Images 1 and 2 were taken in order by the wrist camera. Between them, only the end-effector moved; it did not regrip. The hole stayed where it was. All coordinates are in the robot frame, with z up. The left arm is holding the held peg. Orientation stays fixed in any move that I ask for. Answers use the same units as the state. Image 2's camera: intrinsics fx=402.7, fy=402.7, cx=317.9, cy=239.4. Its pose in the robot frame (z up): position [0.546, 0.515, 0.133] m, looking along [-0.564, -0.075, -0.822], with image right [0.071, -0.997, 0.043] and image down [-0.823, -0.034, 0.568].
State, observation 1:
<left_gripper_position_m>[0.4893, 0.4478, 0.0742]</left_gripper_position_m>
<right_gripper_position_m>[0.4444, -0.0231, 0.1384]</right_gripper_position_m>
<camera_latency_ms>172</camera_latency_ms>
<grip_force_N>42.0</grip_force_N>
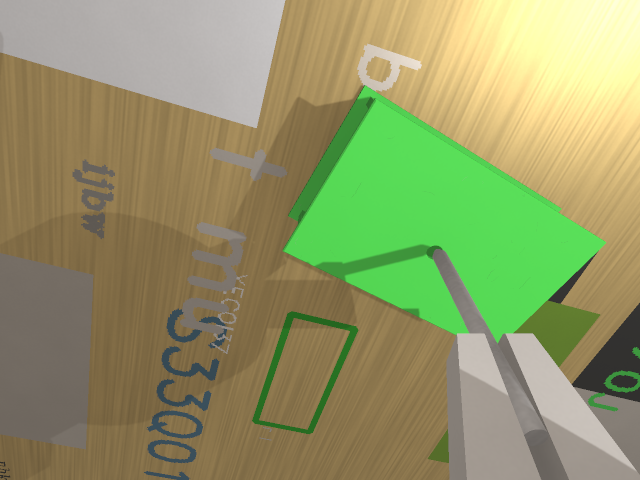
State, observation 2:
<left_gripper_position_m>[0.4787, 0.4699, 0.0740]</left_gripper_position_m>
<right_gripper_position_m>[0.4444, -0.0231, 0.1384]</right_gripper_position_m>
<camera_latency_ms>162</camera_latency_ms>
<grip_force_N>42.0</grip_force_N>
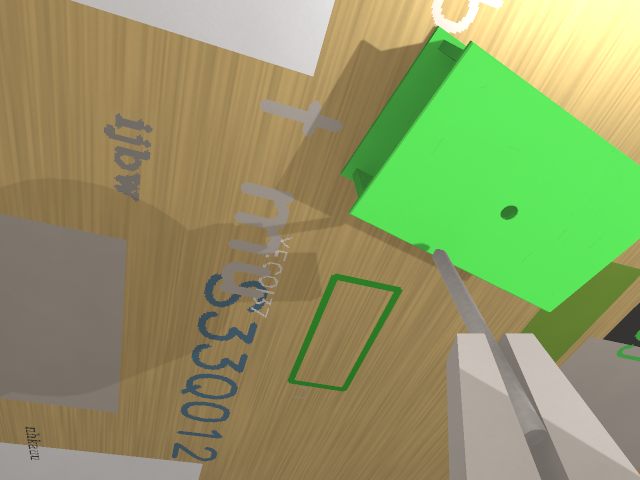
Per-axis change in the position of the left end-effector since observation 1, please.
[-0.0106, 0.0221, -0.0002]
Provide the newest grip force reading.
42.0 N
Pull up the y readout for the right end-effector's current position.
-0.0231 m
